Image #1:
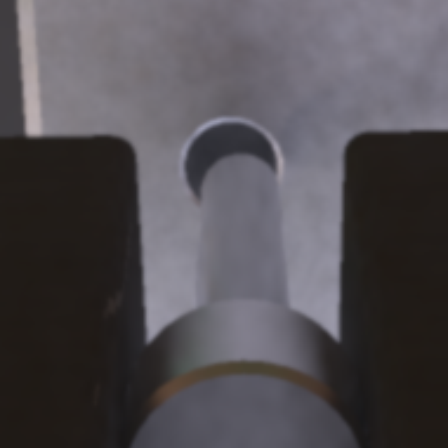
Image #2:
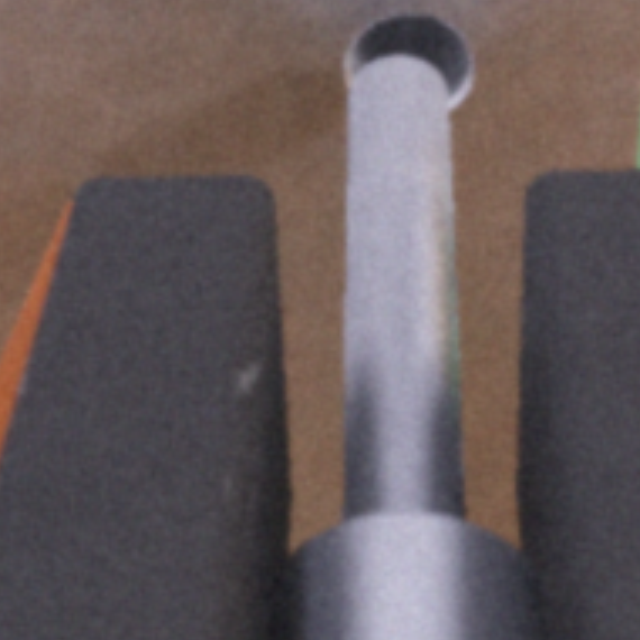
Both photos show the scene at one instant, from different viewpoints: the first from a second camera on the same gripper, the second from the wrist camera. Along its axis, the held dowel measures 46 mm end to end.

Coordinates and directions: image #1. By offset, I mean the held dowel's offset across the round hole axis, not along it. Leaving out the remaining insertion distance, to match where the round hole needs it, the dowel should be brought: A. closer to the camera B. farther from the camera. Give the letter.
A

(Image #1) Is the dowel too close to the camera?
No.

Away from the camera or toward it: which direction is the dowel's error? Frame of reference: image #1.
Away from the camera.

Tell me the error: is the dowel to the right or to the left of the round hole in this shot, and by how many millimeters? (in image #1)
To the right, 0.7 millimeters

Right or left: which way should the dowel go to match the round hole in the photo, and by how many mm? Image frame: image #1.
Left, 0.7 mm

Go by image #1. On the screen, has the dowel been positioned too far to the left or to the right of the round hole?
It has been positioned too far to the right.
